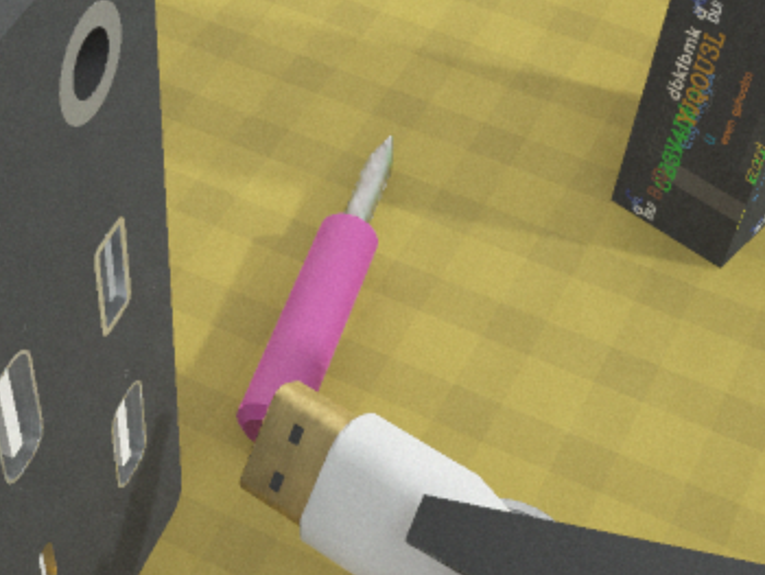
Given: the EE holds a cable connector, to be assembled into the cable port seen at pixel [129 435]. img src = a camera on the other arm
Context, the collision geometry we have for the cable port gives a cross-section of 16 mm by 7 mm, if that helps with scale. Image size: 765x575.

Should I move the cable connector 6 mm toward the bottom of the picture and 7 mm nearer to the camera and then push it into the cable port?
Not yet. Swing the cable connector's rear end 11° toward the top of the picture and 11° further from the camera, pivoting on its tip. Turn it 36° anticlockwise, as seen from its rear end. Then make that move, and slide it straight in.
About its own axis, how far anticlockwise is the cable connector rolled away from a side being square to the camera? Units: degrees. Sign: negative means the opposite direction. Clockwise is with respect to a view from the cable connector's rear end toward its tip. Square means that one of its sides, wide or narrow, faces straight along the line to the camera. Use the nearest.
25
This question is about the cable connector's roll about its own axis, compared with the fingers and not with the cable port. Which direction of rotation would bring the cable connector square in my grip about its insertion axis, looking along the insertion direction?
Clockwise
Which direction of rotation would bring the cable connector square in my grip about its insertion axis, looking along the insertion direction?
Clockwise
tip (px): (268, 434)
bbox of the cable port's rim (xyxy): [113, 383, 144, 484]
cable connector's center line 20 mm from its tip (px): (396, 514)
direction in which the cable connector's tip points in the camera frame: [-0.78, -0.48, 0.40]
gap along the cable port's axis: 15 mm
